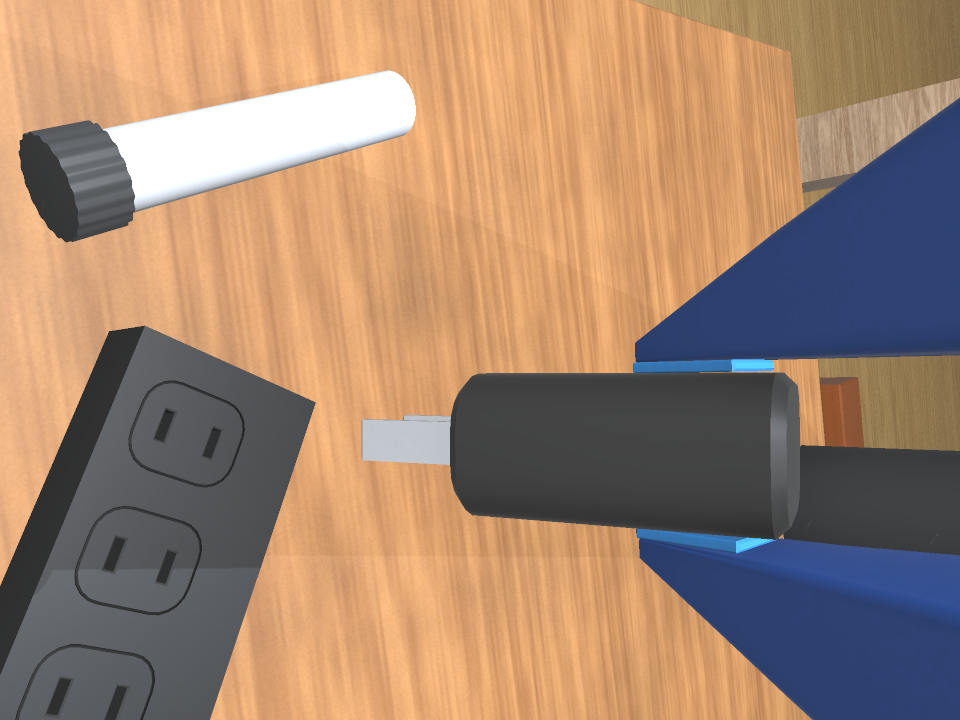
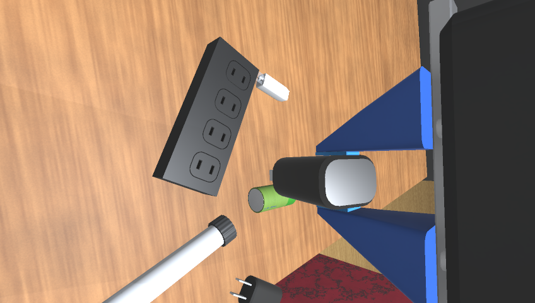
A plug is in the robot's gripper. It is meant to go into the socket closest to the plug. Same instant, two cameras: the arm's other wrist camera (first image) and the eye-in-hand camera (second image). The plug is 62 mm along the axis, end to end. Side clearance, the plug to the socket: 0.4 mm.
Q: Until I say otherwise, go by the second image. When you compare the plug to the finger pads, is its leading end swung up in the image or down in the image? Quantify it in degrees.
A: down, 1°

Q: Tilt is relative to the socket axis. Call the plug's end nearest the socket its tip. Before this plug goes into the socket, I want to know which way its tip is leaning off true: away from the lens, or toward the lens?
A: Away from the lens

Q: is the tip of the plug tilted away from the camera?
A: yes

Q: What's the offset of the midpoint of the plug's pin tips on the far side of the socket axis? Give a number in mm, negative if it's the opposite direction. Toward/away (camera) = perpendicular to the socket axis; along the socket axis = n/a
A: +5

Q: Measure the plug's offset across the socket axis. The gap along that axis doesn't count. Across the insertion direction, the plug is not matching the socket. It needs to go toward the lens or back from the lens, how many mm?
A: Toward the lens, 5 mm.

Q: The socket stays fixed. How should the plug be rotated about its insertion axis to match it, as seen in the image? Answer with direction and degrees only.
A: clockwise 23 degrees

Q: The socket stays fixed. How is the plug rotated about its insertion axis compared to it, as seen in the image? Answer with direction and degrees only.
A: counterclockwise 23 degrees
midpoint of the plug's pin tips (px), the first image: (384, 436)
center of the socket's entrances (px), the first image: (189, 434)
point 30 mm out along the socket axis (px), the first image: (254, 438)
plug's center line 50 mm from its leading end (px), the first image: (696, 448)
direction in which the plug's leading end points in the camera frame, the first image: [-0.91, 0.01, 0.42]
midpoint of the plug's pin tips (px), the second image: (279, 174)
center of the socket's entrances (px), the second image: (205, 167)
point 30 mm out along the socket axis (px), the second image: (226, 168)
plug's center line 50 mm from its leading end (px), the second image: (331, 179)
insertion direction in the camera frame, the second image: [-0.69, 0.02, 0.72]
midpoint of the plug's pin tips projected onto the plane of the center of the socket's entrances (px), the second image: (210, 169)
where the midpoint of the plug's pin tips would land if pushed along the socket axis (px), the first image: (169, 425)

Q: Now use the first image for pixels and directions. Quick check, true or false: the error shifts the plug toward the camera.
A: True

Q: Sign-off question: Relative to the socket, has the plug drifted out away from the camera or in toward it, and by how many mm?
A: In toward the camera, 5 mm
